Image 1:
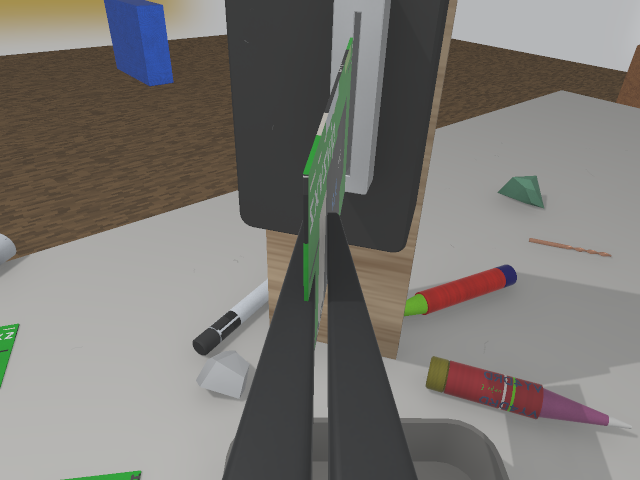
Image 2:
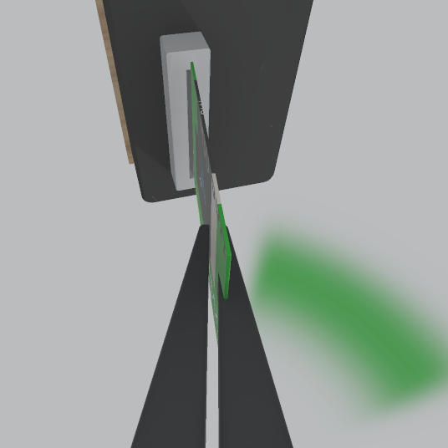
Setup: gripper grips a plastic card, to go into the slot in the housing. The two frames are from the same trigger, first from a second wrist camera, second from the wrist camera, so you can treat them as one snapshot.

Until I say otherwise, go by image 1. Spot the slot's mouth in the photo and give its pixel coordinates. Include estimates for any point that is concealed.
(351, 101)
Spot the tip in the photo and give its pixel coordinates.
(347, 121)
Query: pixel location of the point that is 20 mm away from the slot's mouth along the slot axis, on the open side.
(337, 119)
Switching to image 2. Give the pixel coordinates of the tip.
(193, 129)
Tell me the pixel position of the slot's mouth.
(190, 132)
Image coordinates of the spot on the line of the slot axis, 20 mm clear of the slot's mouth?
(202, 164)
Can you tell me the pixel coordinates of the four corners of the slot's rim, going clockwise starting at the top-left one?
(186, 71), (192, 71), (193, 177), (189, 178)
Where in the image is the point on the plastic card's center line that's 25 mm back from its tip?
(200, 168)
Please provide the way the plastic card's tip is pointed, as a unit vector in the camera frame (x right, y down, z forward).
[-0.12, -0.77, 0.62]
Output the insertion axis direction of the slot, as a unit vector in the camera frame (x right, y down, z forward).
[-0.27, -0.80, 0.54]
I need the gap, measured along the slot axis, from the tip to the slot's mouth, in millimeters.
5.1
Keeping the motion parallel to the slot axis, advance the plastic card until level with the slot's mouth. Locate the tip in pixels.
(190, 121)
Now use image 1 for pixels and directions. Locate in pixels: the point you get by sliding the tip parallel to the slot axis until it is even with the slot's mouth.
(350, 117)
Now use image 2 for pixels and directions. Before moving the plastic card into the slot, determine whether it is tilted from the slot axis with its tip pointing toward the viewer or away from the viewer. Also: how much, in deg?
7° away
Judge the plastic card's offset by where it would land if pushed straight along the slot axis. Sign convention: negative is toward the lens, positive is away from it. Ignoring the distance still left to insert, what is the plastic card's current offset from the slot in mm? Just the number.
-5.3
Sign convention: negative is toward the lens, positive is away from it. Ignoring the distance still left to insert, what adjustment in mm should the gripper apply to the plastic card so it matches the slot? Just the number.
5.3
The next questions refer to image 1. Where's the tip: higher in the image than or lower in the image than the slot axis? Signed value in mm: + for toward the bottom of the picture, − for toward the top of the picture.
5.5
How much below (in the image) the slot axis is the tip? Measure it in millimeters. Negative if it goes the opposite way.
5.5
